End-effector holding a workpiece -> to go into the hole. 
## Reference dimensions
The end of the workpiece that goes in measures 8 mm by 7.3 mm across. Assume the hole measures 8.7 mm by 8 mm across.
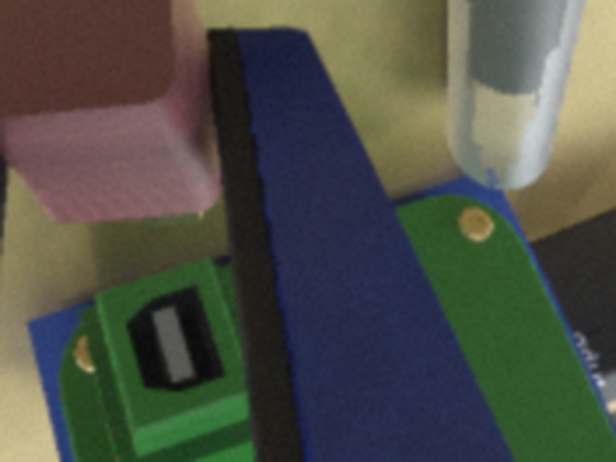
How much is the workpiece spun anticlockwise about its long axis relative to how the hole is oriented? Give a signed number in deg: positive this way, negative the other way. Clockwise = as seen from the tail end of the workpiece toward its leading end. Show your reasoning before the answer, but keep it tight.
Across its leading end, its midline runs from (111, 179) to (200, 171)
Matched to the hole, that would run from (112, 191) to (198, 159)
So it's rolled about 15° clockwise
Answer: -15
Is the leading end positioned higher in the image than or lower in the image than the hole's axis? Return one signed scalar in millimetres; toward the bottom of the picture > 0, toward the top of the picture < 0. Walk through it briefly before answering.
Leading end at (155, 175), hole at (172, 341)
Gap along the axis ≈ 34.7 mm
Pushed straight in, it lands at (160, 287)
Its miss has a component of 54.7 px toward the top of the picture
Scale that way ≈ 11.04 px/mm
Offset = 54.7 / 11.04 = 5.0 mm
Answer: -5.0
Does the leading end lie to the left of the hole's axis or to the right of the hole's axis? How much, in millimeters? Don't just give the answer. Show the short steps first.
Leading end at (155, 175), hole at (172, 341)
Gap along the axis ≈ 34.7 mm
Pushed straight in, it lands at (160, 287)
Its miss has a component of 10.8 px to the left
Scale that way ≈ 10.05 px/mm
Offset = 10.8 / 10.05 = 1.1 mm
Answer: Left, 1.1 mm
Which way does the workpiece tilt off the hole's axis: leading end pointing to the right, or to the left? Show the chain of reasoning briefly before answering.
Leading end at (155, 175)
30 mm back along its center line: (79, 25)
If it were straight, that would be at (149, 19)
The difference has a component of 69.8 px to the left
At about 15.9 px/mm, that's 69.8 / 15.9 = 4.4 mm
Its tail end leans asin(4.4 / 30) = 8° that way, so its leading end points to the right
Answer: Right
